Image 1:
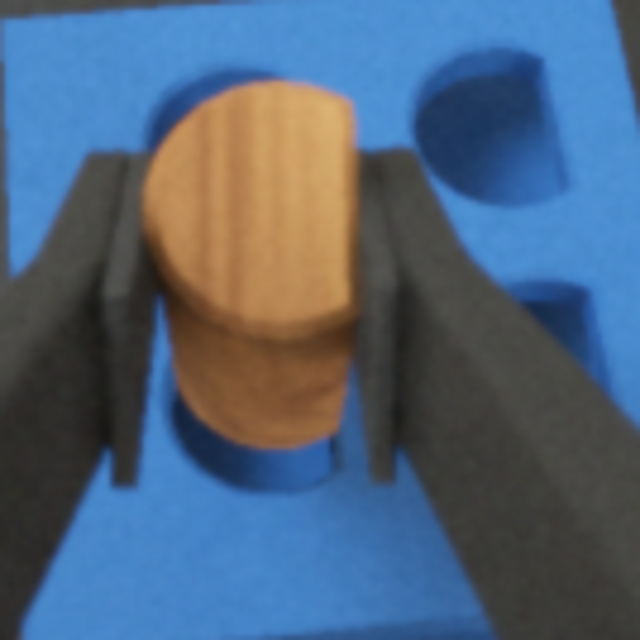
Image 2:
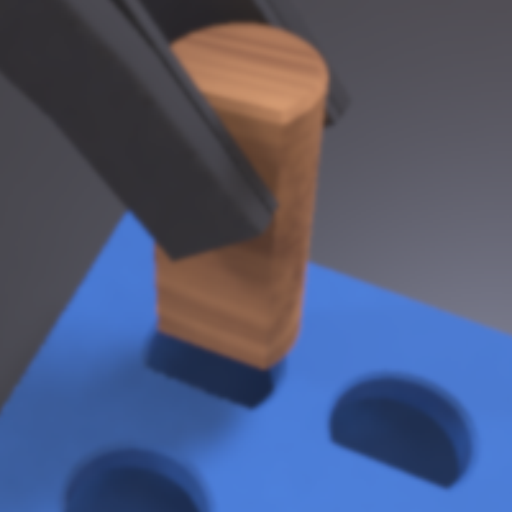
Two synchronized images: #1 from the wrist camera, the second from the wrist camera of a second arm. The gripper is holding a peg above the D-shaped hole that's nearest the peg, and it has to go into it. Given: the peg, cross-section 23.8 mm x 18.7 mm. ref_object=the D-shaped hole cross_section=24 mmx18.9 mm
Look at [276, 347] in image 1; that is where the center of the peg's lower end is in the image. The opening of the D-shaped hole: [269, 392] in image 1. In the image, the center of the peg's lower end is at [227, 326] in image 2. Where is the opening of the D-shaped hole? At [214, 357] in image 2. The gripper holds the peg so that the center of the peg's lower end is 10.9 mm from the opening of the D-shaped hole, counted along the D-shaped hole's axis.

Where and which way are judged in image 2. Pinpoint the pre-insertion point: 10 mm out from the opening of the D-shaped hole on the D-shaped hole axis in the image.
[223, 323]
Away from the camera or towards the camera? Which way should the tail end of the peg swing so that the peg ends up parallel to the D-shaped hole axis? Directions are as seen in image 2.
towards
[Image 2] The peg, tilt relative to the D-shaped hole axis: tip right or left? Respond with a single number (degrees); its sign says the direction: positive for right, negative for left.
+9
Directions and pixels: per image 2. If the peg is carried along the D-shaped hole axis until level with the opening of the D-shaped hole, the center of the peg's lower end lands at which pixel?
[217, 363]
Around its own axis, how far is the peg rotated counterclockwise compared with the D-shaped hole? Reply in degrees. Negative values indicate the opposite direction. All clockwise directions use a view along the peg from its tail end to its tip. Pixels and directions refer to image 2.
-5
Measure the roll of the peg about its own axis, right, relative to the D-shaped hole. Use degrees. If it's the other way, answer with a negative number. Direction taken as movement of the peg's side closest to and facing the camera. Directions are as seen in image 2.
-5
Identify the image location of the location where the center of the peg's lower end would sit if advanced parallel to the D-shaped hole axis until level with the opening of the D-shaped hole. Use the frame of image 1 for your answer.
[276, 384]
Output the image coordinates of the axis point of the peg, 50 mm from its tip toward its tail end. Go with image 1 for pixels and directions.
[280, 205]
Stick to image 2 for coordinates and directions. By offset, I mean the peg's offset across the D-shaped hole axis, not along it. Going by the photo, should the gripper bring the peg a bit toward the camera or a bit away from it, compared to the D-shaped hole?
A bit away from the camera, 1.0 mm.
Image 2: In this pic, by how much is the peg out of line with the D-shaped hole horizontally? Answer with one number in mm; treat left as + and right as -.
-0.8 mm
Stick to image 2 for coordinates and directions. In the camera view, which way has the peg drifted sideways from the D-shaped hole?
To the right
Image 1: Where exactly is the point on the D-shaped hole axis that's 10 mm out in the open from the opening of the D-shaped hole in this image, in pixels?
[269, 359]
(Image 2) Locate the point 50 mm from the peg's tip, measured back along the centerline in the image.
[235, 75]
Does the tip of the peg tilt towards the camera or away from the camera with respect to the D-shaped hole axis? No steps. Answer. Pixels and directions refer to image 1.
away
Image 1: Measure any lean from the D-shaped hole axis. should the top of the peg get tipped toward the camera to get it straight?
no
